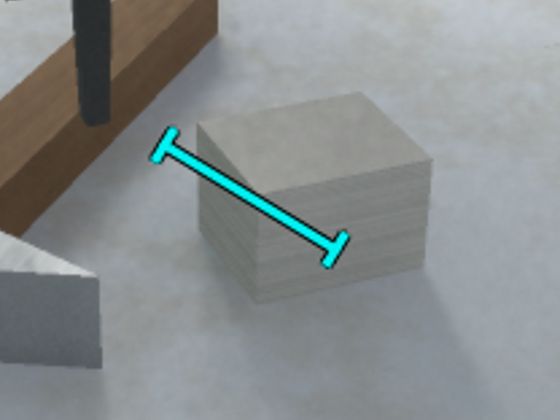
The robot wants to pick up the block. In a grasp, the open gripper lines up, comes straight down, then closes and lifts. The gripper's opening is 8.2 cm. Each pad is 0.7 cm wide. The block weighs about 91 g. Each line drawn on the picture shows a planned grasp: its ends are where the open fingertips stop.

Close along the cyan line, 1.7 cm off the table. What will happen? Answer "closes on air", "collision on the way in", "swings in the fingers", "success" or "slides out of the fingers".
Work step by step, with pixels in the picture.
Open fingertips: [164, 145] and [335, 249]
Way in: clear.
The fingers overlap it by 2.1 cm from their tips.
Width at the pads: 5.2 cm
Once gripped, the pads press on it about 15° from head-on.
Weight: about 91 g
Center of mass: [310, 194], 1.3 cm horizontally from the middle of where it's gripped
The pads can hold that.
Answer: success
